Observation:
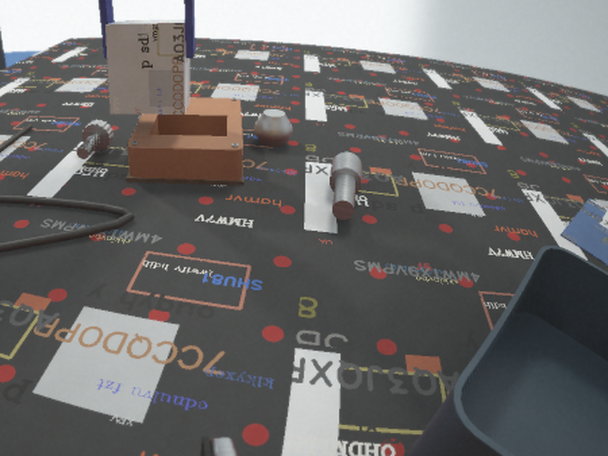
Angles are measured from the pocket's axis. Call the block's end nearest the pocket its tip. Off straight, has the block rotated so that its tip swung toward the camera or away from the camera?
Toward the camera

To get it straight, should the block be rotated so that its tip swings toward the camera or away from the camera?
Away from the camera

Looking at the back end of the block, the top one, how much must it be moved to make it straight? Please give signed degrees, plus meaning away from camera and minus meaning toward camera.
-5°

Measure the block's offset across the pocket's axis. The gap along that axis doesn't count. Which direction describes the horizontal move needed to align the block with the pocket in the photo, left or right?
Right

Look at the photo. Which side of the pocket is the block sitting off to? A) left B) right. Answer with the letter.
A
